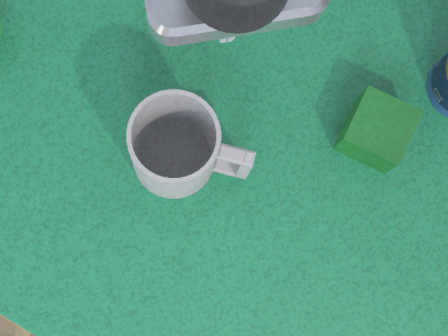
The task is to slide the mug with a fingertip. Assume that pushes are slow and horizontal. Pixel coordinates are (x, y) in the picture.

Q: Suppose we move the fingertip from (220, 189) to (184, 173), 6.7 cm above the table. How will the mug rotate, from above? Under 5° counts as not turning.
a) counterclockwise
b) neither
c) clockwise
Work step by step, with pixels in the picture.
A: In the picture, it goes mostly left.
The center of mass is at (181, 150).
The push's line passes below the center of mass.
Pushing left, below the center of mass, turns it clockwise.
Answer: c
